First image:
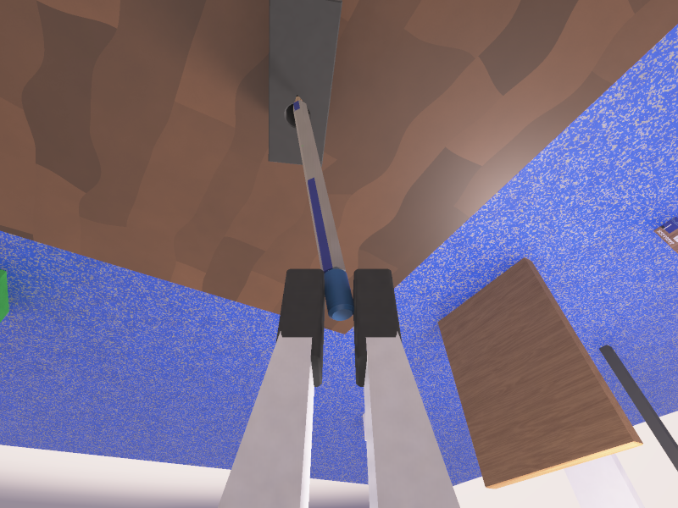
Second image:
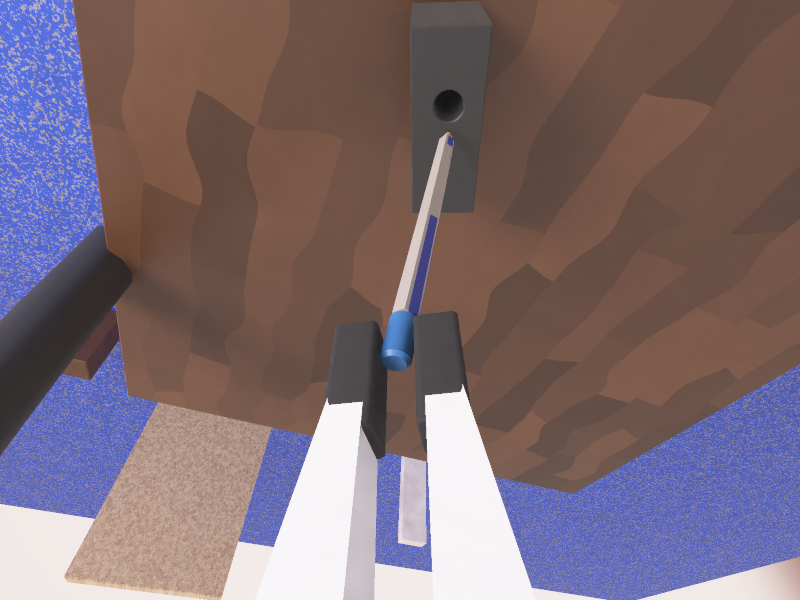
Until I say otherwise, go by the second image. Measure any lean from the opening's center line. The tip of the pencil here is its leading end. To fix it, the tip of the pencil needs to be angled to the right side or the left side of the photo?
It needs to be angled to the left side.

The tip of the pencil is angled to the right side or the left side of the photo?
It is angled to the right side.

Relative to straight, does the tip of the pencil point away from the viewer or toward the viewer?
away

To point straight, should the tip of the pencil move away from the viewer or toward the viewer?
toward

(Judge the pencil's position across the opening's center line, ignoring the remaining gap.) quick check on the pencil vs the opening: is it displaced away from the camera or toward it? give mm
away from the camera, 11 mm
